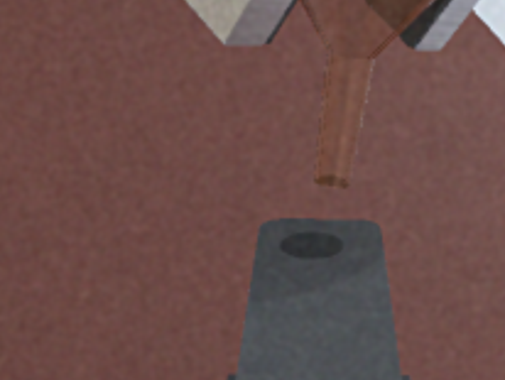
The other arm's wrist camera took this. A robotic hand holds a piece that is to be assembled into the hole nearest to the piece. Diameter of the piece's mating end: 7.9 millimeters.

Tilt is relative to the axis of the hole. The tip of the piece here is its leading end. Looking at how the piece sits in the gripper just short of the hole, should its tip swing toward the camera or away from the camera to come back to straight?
Its tip should swing 7° away from the camera.
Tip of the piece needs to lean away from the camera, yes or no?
Yes
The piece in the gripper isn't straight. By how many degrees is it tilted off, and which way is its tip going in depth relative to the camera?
7°, tip toward the camera
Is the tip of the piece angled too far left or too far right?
Too far left
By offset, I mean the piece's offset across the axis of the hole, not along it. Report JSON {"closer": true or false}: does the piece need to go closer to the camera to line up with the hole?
{"closer": true}
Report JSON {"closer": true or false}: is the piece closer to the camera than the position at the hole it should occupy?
{"closer": false}
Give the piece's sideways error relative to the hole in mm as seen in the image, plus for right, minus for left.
+3 mm
